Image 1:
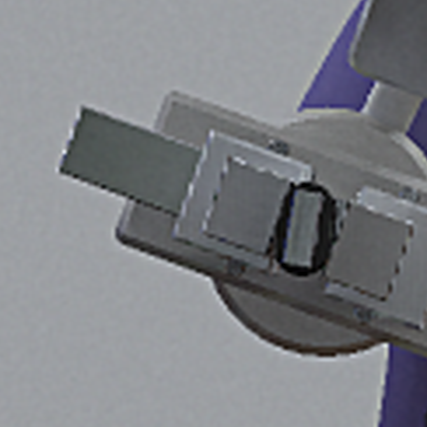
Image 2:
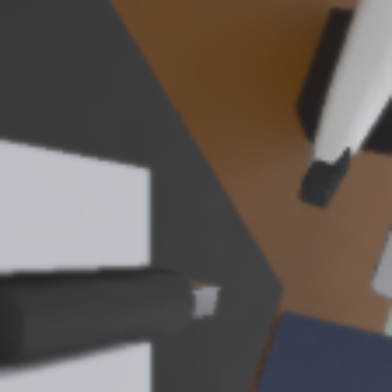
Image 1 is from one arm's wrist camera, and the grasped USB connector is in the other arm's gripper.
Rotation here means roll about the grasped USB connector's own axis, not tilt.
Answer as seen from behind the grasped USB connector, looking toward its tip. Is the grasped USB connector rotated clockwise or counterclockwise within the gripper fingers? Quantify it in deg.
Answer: Clockwise, 11°
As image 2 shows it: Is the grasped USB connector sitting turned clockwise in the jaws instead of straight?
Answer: Yes
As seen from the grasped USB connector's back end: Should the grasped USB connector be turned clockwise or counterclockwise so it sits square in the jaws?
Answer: Counterclockwise
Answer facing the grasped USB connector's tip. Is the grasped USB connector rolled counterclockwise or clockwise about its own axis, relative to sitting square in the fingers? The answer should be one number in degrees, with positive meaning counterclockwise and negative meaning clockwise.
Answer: +11
